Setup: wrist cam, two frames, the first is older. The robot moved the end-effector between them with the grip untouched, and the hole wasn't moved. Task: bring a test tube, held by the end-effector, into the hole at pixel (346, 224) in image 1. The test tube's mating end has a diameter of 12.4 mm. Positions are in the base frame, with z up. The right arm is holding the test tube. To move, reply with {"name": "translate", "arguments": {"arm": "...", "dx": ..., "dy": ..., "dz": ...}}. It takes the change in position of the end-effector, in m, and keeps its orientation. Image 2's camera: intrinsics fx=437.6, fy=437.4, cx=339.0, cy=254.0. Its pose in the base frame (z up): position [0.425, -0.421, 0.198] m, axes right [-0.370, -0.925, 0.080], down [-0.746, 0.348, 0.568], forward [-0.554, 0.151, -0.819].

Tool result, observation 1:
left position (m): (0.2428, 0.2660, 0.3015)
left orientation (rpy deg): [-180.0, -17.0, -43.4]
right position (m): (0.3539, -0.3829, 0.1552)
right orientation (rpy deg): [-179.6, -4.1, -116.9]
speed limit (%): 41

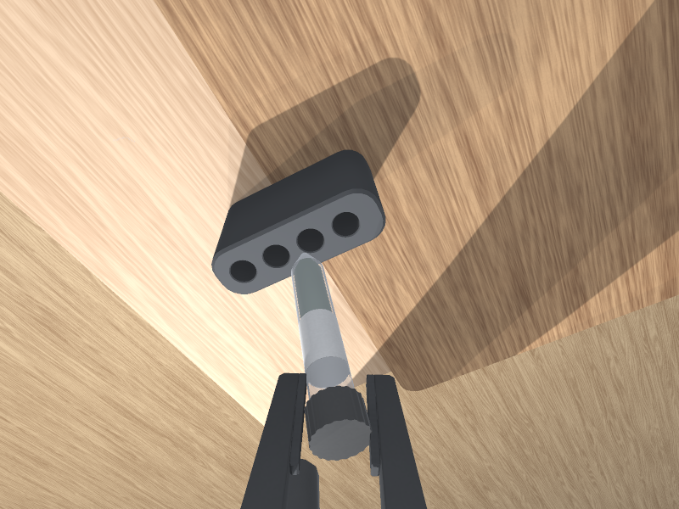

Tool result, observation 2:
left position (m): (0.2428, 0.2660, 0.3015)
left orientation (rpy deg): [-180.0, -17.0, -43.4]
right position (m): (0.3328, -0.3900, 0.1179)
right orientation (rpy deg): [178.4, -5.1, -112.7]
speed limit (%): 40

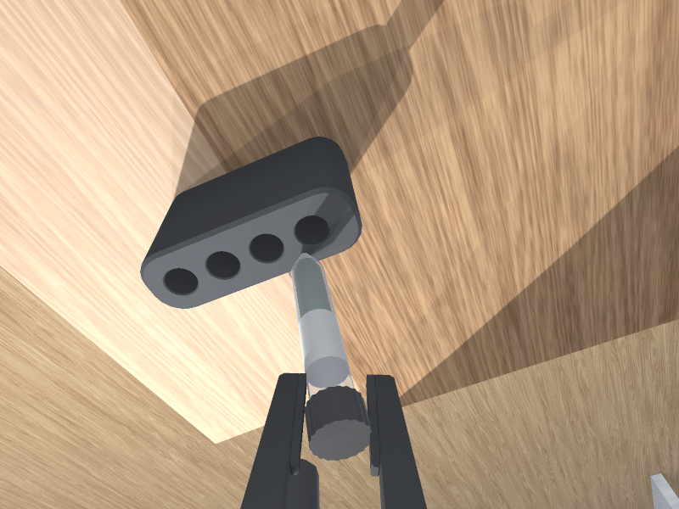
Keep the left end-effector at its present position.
{"name": "translate", "arguments": {"arm": "left", "dx": 0.0000, "dy": 0.0000, "dz": 0.0000}}
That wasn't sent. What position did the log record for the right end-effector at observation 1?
(0.3539, -0.3829, 0.1552)
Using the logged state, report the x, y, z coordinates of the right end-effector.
(0.3328, -0.3900, 0.1179)
